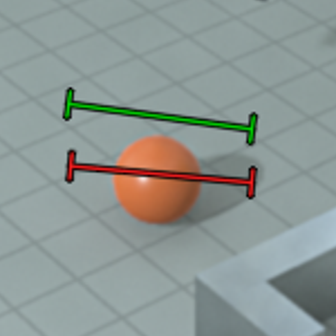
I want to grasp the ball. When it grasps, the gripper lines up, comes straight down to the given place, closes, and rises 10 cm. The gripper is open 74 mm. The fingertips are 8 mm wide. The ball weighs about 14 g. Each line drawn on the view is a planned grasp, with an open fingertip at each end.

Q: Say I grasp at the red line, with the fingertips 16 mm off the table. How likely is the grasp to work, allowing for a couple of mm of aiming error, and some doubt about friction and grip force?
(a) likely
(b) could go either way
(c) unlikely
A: a
